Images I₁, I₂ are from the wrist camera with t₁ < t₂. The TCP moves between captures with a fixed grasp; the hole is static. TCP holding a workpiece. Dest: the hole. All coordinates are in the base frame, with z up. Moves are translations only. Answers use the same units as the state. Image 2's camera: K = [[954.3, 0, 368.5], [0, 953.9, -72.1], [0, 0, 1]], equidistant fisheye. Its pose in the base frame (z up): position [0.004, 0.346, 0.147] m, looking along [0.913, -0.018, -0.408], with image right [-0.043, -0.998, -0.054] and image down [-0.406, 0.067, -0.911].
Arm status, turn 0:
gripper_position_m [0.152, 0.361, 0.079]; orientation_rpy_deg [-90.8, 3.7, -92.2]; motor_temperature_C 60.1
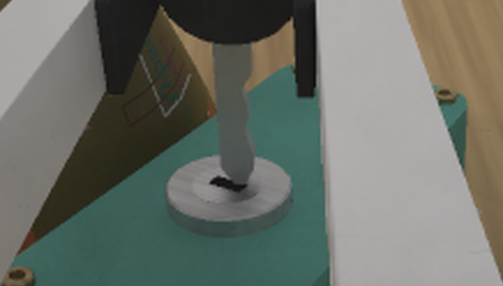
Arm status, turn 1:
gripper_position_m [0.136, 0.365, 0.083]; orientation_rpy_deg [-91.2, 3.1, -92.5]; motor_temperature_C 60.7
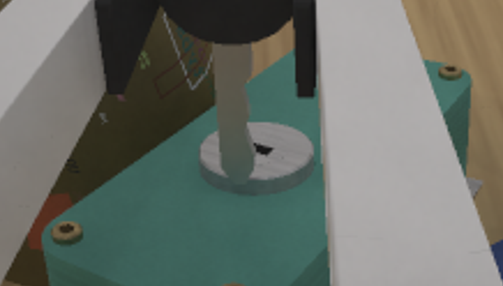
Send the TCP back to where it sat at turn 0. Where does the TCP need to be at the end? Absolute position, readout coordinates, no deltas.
[0.152, 0.361, 0.079]
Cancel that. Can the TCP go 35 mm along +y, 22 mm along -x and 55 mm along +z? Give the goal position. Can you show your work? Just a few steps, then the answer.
Now at [0.136, 0.365, 0.083]
Move by [-0.022, 0.035, 0.055]
x: 0.136 - 0.022 = 0.114
y: 0.365 + 0.035 = 0.400
z: 0.083 + 0.055 = 0.138
Final answer: [0.114, 0.400, 0.138]
